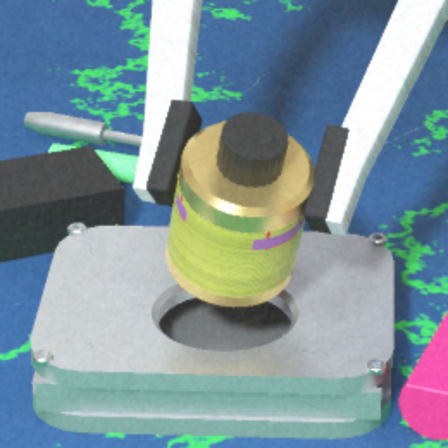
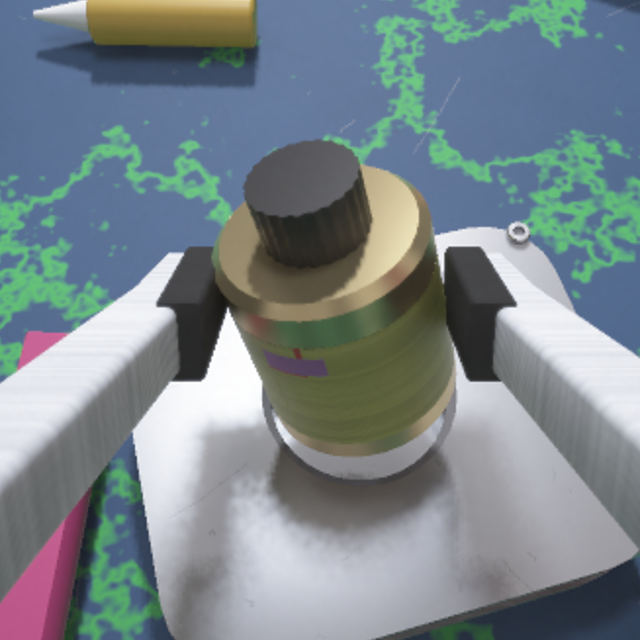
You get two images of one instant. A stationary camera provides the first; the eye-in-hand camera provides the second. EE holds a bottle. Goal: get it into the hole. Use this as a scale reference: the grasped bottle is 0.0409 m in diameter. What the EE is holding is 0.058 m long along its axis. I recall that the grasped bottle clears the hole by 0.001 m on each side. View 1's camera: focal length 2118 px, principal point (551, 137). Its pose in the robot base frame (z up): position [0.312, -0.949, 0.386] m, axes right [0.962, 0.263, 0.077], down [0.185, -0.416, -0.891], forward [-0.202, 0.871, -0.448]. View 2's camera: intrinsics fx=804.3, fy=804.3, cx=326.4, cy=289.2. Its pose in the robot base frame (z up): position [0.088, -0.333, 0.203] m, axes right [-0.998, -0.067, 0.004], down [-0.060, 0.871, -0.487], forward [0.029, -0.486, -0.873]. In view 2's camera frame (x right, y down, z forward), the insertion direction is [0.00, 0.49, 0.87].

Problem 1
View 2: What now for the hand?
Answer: Tilt the bottle's upper end 14.5 degrees right and 13.4 degrees towards the camera, pivoting on its leading end. Move the bottle 1 mm left and 4 mm away from the camera. Then slide it straight in.
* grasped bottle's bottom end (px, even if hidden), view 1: (229, 261)
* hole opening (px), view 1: (225, 311)
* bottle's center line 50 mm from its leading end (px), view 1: (251, 154)
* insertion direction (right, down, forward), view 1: [-0.08, 0.89, 0.45]
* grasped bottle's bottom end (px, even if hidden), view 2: (364, 381)
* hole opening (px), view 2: (359, 389)
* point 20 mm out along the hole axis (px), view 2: (362, 354)
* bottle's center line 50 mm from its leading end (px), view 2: (311, 211)
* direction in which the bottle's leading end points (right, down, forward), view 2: [0.22, 0.68, 0.70]
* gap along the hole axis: 16 mm
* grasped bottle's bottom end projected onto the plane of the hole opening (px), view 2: (361, 407)
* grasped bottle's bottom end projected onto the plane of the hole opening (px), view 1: (228, 304)

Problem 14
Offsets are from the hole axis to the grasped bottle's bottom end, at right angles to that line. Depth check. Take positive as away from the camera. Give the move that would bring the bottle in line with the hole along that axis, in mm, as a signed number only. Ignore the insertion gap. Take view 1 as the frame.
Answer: -4

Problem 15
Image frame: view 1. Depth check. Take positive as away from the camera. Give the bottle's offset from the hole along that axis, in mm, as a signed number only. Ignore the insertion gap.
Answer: +4

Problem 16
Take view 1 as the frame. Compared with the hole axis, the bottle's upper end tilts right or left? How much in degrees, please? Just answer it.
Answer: right, 7.3 degrees

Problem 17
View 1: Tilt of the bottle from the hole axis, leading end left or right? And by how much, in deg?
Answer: left, 7.3 degrees
